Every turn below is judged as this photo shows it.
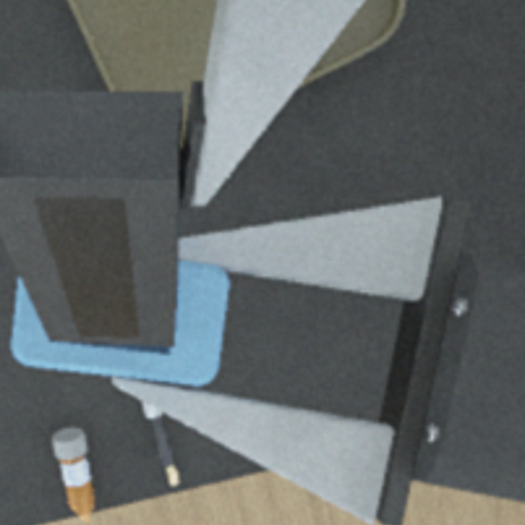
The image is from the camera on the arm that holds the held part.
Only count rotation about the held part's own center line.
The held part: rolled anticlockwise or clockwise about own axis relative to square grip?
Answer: Clockwise
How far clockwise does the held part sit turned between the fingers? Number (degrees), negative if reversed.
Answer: +5
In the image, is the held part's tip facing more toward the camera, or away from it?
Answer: Away
